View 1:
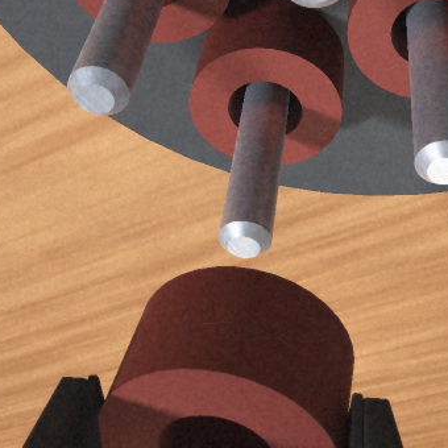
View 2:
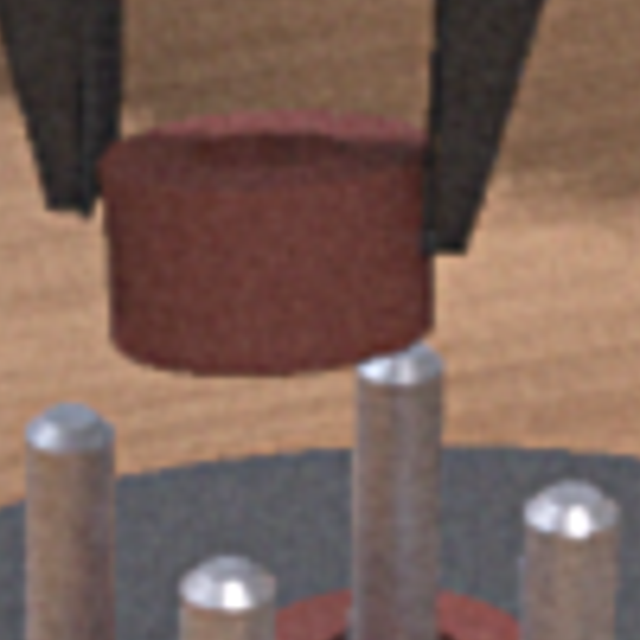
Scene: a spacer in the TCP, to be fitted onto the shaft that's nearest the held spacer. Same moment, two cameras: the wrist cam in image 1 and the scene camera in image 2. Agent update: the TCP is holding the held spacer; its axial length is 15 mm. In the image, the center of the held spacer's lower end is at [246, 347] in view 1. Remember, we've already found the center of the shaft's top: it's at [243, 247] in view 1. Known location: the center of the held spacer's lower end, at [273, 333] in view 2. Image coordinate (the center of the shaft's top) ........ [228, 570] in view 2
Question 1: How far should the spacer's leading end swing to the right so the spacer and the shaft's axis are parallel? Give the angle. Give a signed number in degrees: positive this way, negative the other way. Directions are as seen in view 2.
-4

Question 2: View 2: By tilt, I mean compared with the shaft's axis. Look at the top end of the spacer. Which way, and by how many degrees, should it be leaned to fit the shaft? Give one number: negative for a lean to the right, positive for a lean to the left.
-4°

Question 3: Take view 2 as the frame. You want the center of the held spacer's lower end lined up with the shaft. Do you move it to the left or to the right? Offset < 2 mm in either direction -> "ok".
left

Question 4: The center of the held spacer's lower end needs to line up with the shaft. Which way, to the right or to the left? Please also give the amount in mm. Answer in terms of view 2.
left, 3 mm

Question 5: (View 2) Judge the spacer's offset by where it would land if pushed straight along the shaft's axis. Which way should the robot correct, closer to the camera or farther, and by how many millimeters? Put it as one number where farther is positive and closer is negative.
-4 mm

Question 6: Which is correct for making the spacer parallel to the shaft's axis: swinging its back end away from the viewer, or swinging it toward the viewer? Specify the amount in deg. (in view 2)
toward, 10°

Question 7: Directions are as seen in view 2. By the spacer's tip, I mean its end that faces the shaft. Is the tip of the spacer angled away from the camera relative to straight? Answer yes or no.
no

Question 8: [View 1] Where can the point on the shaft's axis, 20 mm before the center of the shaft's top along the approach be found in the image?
[224, 372]

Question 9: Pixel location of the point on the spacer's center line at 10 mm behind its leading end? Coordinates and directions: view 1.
[227, 416]

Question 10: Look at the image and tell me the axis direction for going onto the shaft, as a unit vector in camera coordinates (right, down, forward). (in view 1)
[0.09, -0.66, 0.74]

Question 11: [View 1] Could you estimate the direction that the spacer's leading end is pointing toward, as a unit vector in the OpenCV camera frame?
[0.17, -0.53, 0.83]

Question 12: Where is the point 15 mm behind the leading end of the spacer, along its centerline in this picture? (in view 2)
[263, 150]

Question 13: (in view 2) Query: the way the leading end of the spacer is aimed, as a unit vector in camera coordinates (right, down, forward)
[0.08, 0.94, 0.35]

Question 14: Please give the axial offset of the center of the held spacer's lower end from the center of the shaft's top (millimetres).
19 mm

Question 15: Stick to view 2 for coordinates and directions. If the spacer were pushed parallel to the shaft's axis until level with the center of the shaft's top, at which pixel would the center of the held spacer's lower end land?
[270, 547]

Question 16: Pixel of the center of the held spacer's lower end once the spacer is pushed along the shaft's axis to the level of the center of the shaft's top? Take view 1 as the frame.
[262, 227]

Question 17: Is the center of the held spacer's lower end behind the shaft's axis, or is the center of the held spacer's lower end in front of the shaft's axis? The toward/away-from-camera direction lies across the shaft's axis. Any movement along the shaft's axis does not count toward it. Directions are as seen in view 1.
in front
